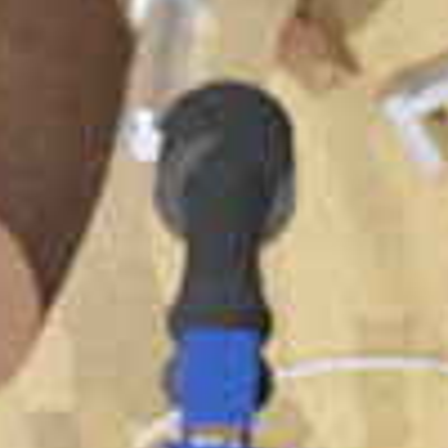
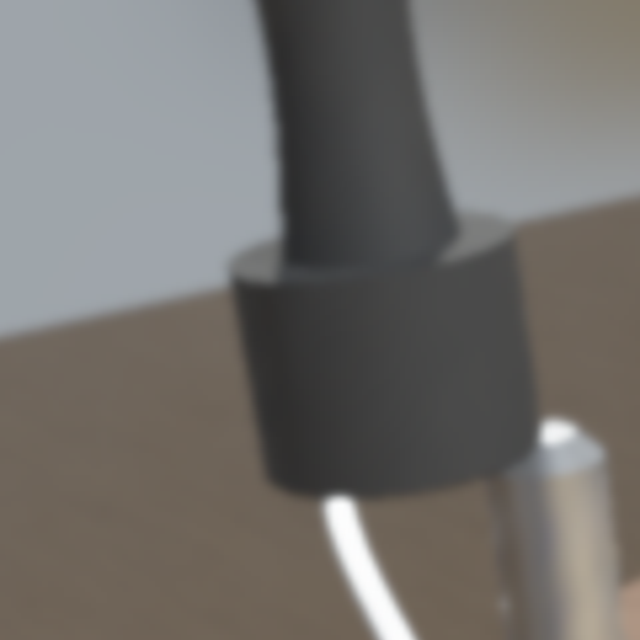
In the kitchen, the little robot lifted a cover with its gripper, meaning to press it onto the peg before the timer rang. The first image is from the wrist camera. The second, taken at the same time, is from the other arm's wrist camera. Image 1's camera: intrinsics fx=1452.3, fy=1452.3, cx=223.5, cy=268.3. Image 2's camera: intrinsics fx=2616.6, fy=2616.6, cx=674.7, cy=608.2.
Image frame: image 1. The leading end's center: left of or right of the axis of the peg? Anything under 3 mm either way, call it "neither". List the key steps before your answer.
Leading end at (227, 138), peg at (148, 144)
Gap along the axis ≈ 1.3 mm
Pushed straight on, it lands at (228, 133)
Its miss has a component of 77.7 px right
Scale that way ≈ 7.48 px/mm
Offset = 77.7 / 7.48 = 10.4 mm
=> right

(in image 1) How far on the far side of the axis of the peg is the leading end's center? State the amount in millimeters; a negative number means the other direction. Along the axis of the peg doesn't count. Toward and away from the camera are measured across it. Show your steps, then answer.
Image 1: leading end at (227, 138), peg at (148, 144)
Image 2: leading end at (404, 456), peg at (540, 434)
Let g be the gap along the axis, d the offset away from image 1's camera, and s the offset to the right in image 1
s ≈ 10.4 mm
In image 1 it looks -2.5 mm out along the axis: 0.54 g + 0.84 d - 0.04 s = -2.5
In image 2 it looks -0.4 mm out along the axis: 0.97 g + 0.25 d - 0.08 s = -0.4
Solving: g = 1.3 mm, d = -3.3 mm
=> -3.3

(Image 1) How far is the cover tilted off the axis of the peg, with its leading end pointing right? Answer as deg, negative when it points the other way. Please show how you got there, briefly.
Leading end at (227, 138)
50 mm back along its center line: (217, 388)
If it were straight, that would be at (208, 392)
The difference has a component of 8.4 px right
At about 9.51 px/mm, that's 8.4 / 9.51 = 0.9 mm
Its rear end leans asin(0.9 / 50) = 1° that way, so its leading end points left
=> -1

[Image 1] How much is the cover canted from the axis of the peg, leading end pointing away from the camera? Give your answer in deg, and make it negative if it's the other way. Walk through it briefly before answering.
Leading end at (227, 138)
50 mm back along its center line: (217, 388)
If it were straight, that would be at (208, 392)
The difference has a component of 5.4 px closer to the camera
At about 7.08 px/mm, that's 5.4 / 7.08 = 0.8 mm
Its rear end leans asin(0.8 / 50) = 1° that way, so its leading end points farther from the camera
=> 1

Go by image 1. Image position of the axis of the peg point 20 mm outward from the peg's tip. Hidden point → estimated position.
(134, 232)

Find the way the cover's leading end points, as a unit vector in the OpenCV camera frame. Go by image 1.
[0.02, -0.60, 0.80]

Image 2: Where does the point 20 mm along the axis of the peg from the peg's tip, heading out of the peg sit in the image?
(503, 138)

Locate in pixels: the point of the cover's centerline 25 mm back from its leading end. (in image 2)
(343, 70)

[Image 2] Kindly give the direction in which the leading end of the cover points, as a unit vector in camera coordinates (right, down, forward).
[0.11, 0.93, 0.35]

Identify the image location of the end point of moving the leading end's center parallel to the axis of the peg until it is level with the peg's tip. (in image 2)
(407, 476)

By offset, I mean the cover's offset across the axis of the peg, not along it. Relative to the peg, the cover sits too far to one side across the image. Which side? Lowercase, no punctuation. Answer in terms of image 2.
left

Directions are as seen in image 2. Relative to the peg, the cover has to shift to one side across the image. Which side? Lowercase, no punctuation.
right
